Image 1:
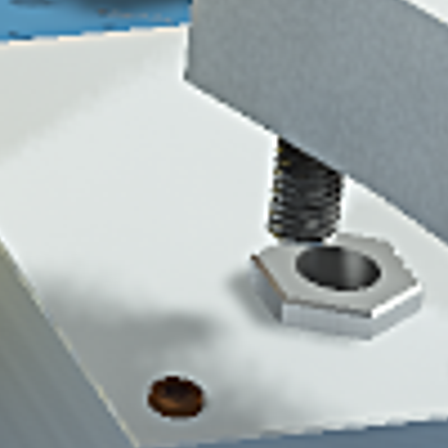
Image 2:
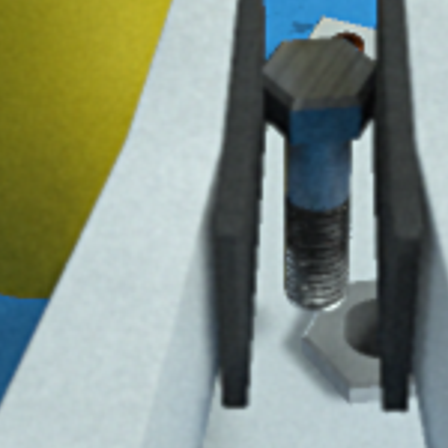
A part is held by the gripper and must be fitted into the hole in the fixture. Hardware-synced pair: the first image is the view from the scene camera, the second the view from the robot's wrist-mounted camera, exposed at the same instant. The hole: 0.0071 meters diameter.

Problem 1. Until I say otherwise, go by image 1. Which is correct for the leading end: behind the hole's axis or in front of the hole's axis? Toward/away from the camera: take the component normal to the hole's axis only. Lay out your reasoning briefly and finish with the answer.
Image 1: leading end at (302, 232), hole at (337, 268)
Image 2: leading end at (315, 291), hole at (379, 327)
Let g be the gap along the axis, d the offset away from image 1's camera, and s the offset to the right in image 1
s ≈ -3.4 mm
In image 1 it looks 2.5 mm out along the axis: 0.86 g + 0.51 d = 2.5
In image 2 it looks -5.9 mm across the axis (right is positive): 0.74 d + 0.67 s = -5.9
Solving: g = 5.8 mm, d = -4.9 mm
Answer: In front
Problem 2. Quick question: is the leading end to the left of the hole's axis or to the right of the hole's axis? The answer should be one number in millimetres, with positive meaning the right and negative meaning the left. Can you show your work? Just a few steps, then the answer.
Leading end at (302, 232), hole at (337, 268)
Gap along the axis ≈ 5.8 mm
Pushed straight in, it lands at (292, 291)
Its miss has a component of 40.8 px to the left
Scale that way ≈ 12.15 px/mm
Offset = 40.8 / 12.15 = 3.4 mm
Answer: -3.4
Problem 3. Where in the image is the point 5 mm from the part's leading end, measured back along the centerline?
(308, 179)
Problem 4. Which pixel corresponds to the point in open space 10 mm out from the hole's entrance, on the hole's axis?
(354, 166)
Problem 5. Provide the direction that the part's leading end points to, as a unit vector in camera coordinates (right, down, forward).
[-0.01, 0.89, 0.46]
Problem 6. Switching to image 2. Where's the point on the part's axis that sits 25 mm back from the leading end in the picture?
(319, 71)
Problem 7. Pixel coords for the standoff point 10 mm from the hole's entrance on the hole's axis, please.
(380, 256)
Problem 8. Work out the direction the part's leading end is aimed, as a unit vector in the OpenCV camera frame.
[0.01, 0.81, 0.58]
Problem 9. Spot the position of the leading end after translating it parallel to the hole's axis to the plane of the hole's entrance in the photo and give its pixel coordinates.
(316, 331)
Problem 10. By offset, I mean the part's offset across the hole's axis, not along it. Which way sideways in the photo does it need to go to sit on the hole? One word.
right
